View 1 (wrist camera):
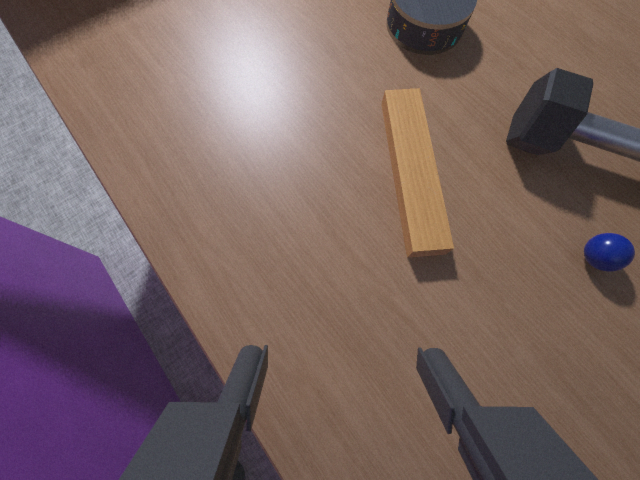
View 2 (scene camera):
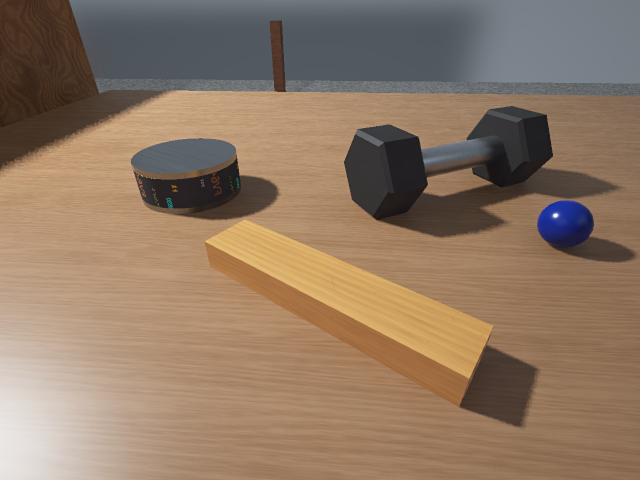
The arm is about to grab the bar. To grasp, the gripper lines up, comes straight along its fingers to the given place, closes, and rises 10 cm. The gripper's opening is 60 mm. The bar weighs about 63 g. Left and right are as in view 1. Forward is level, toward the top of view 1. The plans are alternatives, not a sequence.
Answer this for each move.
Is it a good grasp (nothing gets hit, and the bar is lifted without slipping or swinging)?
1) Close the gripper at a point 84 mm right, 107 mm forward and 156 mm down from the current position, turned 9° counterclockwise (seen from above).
No
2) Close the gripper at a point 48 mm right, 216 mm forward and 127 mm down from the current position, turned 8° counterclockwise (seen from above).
No
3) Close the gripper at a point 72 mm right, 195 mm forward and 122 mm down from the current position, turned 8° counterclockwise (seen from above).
Yes
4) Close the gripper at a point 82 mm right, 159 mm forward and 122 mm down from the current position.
Yes
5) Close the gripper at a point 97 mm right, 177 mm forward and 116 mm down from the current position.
No
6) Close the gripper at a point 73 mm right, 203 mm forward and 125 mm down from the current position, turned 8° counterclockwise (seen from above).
Yes
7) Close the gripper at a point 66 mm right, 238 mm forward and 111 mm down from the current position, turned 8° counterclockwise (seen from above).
No
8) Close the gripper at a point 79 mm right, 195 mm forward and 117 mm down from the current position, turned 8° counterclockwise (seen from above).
Yes
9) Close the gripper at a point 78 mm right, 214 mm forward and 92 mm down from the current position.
No
